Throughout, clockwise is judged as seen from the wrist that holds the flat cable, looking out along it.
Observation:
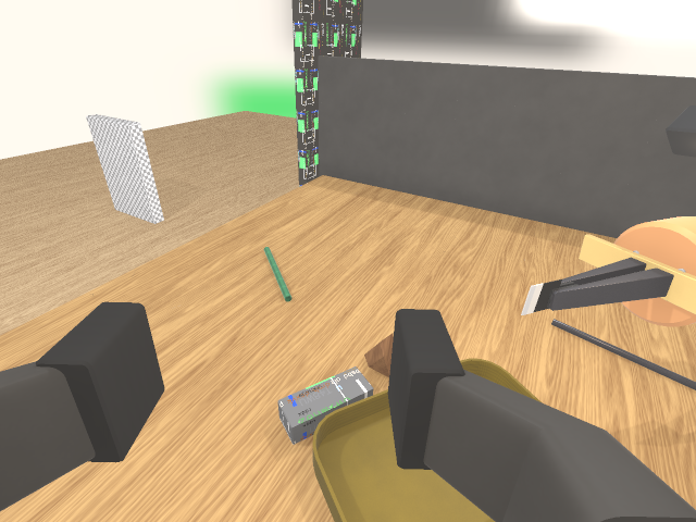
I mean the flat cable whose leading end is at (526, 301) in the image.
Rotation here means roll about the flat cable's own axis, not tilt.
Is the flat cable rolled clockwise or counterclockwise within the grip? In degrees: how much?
6° counterclockwise
